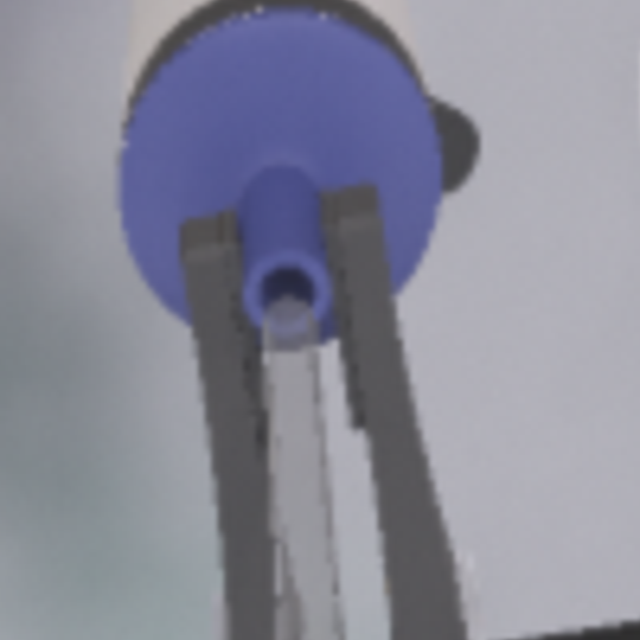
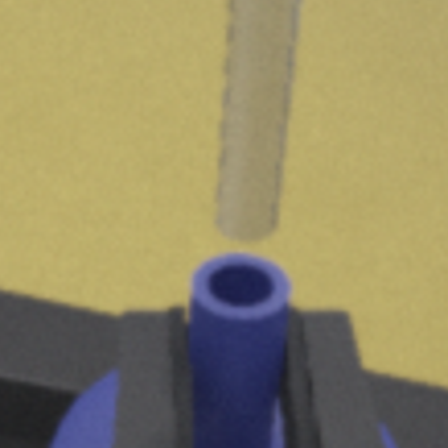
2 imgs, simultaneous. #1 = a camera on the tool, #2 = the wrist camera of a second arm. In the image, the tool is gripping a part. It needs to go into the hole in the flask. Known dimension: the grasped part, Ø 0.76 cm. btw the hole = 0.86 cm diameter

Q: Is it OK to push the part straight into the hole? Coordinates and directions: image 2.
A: Yes. It's lined up and straight, so slide it straight in.
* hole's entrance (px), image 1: [286, 293]
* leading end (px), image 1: [289, 324]
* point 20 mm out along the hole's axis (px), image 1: [291, 358]
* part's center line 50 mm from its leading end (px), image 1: [302, 510]
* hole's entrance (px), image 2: [240, 284]
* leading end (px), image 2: [246, 223]
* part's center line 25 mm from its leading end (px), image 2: [262, 32]
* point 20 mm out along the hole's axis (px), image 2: [252, 150]
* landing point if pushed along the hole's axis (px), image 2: [240, 284]
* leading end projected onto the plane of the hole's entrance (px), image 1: [286, 293]
